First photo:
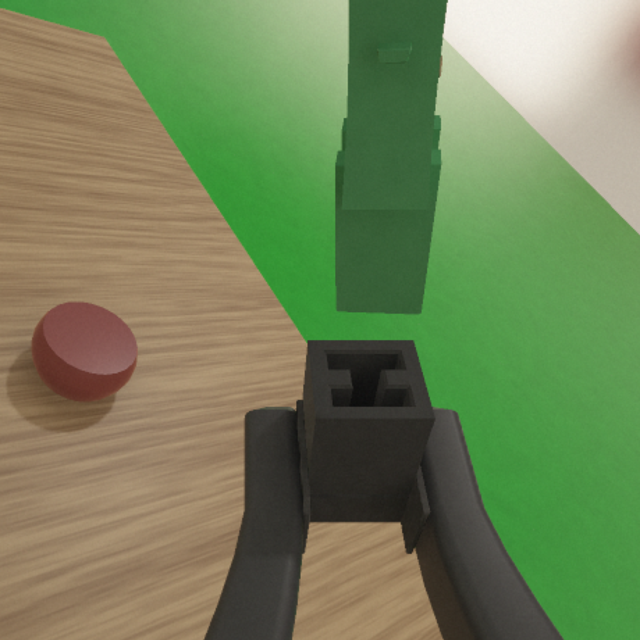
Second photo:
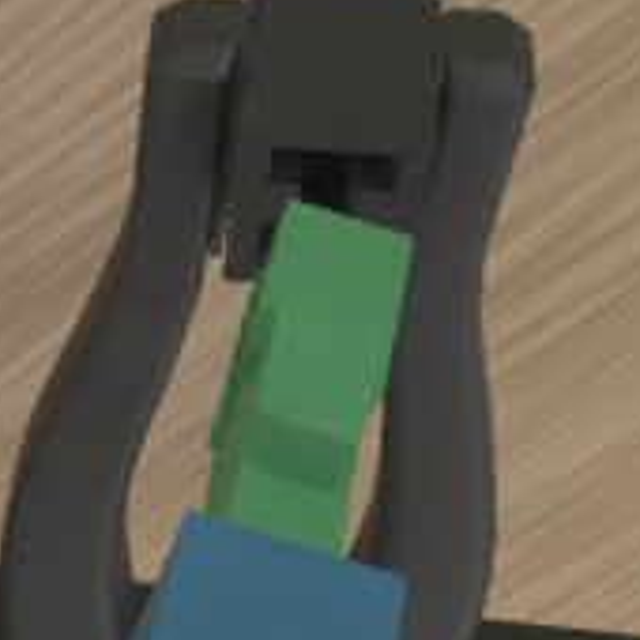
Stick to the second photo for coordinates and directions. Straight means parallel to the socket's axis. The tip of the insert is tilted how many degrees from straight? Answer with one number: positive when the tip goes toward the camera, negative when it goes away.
+2°
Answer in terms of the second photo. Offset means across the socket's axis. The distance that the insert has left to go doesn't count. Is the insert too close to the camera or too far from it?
Too close
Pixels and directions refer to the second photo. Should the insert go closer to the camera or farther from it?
Farther
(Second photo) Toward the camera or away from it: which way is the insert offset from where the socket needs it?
Toward
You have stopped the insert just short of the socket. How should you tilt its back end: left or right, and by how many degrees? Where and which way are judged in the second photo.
Right, 7°
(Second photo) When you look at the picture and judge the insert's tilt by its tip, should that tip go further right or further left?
The tip should go further left.
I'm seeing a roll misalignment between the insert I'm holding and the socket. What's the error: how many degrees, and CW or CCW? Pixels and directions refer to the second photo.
11° CW
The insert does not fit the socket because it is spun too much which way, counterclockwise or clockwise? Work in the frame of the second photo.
clockwise
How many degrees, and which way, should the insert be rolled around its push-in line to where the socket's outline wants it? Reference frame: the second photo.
11° counterclockwise.
